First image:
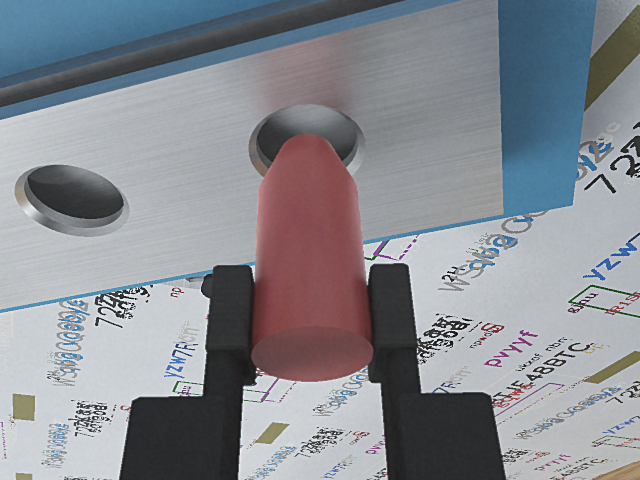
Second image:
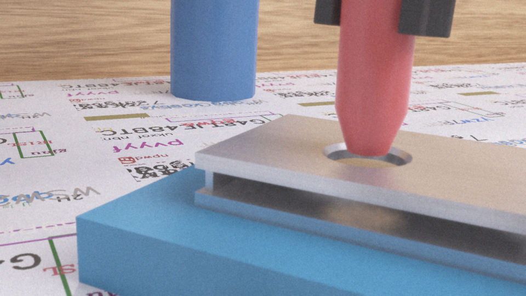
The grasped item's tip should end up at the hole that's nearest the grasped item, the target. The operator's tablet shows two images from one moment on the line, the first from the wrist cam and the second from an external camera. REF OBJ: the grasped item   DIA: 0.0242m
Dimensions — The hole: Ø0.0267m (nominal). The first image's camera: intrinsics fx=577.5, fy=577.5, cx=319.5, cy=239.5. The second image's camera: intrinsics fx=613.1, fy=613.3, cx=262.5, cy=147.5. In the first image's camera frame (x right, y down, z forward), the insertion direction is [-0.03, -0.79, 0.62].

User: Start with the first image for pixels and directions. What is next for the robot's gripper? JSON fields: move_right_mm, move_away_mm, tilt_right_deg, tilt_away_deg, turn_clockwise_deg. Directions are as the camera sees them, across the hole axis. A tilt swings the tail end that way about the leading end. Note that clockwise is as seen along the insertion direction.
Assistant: {"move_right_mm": 0.1, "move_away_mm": 0.1, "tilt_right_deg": 0, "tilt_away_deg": 0, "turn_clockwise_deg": 0}
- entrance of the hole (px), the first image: (307, 151)
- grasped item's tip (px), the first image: (306, 154)
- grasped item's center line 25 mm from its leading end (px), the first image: (309, 229)
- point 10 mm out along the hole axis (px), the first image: (308, 178)
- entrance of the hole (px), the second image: (366, 154)
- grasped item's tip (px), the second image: (367, 150)
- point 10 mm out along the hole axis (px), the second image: (369, 125)
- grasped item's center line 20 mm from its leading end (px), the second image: (372, 92)
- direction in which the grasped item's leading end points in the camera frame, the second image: [-0.04, 0.96, 0.27]
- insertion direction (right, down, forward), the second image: [-0.04, 0.96, 0.27]
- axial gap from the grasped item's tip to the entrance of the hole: 1 mm
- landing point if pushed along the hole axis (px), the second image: (366, 154)
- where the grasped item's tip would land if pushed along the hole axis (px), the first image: (306, 150)
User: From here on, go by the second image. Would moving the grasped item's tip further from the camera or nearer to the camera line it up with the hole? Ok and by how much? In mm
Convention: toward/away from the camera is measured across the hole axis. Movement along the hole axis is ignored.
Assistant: 0 mm
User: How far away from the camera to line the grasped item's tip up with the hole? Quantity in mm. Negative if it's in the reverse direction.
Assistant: 0
